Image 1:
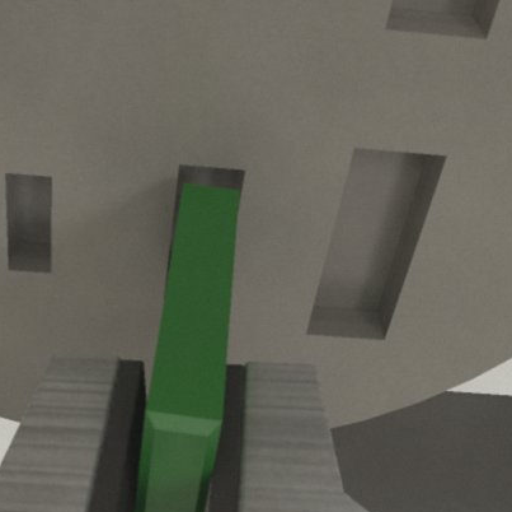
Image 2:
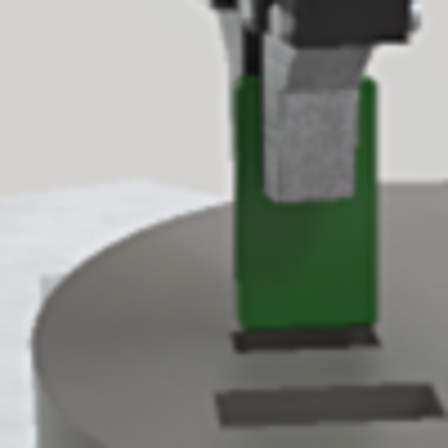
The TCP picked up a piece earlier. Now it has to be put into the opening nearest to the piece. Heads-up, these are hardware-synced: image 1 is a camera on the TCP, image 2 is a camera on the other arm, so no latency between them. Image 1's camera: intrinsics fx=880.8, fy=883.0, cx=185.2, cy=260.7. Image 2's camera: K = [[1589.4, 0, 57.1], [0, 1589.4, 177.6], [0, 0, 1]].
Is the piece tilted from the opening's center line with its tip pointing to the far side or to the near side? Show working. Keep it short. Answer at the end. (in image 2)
Tip at [305, 324]
10 mm back along its center line: [304, 258]
If it were straight, that would be at [305, 260]
The difference has a component of 2.4 px to the far side
At about 2.55 px/mm, that's 2.4 / 2.55 = 0.9 mm
Its rear end leans asin(0.9 / 10) = 5° that way, so its tip points to the near side
Answer: Near side
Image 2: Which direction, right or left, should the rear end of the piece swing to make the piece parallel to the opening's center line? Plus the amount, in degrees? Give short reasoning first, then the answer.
Tip at [305, 324]
10 mm back along its center line: [304, 258]
If it were straight, that would be at [305, 260]
The difference has a component of 0.5 px left
At about 7.01 px/mm, that's 0.5 / 7.01 = 0.1 mm
Its rear end leans asin(0.1 / 10) = 1° that way, so its tip points right
Answer: 1 degree right
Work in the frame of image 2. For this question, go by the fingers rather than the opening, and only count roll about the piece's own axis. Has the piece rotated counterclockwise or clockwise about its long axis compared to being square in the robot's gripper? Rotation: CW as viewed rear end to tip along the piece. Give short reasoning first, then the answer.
Across its tip, its midline runs from [243, 326] to [367, 322]
Square in the fingers, that would run from [245, 329] to [364, 319]
So it's rolled about 8° clockwise
Answer: Clockwise
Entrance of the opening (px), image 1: [202, 239]
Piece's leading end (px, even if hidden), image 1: [202, 249]
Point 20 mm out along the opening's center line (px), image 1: [205, 354]
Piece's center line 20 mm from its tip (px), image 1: [188, 366]
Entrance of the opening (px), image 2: [304, 338]
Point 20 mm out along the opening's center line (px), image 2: [304, 210]
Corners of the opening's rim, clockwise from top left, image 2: [229, 331], [372, 324], [382, 346], [234, 353]
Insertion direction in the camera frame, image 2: [0.05, 0.95, 0.32]
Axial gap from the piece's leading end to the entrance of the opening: 2.3 mm
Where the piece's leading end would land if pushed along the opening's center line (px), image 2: [305, 338]
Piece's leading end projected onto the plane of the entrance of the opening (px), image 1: [202, 238]
